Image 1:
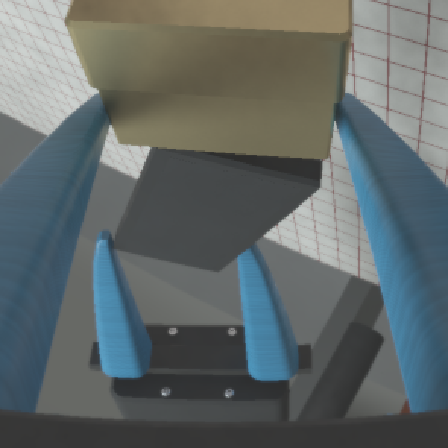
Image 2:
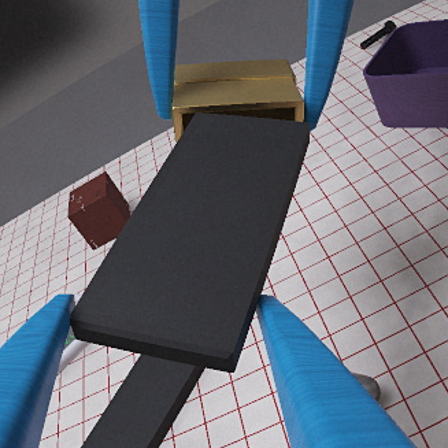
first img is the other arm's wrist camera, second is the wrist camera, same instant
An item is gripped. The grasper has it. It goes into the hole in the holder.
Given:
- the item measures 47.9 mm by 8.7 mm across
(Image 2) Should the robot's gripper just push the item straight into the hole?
No. Swing the item's back end 20° right, pivoting on its tip. Move the item 5.4 mm left and 1.8 mm away from the camera. Then guide it straight in.
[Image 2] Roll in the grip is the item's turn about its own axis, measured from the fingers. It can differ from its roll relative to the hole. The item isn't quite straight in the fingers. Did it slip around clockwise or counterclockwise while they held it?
It slipped around counterclockwise, 8 degrees.
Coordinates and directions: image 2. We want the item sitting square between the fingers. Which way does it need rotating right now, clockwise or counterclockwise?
It needs rotating clockwise, by 8°.
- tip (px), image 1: (244, 153)
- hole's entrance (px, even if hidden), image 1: (225, 125)
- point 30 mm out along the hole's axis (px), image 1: (231, 177)
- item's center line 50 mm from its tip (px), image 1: (202, 206)
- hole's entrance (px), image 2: (239, 121)
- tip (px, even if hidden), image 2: (253, 124)
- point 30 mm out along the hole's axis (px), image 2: (245, 154)
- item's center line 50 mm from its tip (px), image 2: (219, 195)
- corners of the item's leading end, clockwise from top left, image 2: (200, 113), (307, 123), (306, 136), (201, 126)
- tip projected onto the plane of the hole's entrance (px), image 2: (250, 115)
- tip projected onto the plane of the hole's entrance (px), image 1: (242, 135)
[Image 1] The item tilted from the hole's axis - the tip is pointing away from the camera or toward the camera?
toward
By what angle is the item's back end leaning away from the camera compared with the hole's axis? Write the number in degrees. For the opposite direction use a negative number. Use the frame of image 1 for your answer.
9
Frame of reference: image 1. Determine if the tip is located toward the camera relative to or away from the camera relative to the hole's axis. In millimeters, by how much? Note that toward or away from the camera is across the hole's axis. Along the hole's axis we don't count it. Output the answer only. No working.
toward, 3.7 mm
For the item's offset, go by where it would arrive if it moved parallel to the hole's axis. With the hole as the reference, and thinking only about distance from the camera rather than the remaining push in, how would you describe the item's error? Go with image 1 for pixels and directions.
Closer to the camera than the target
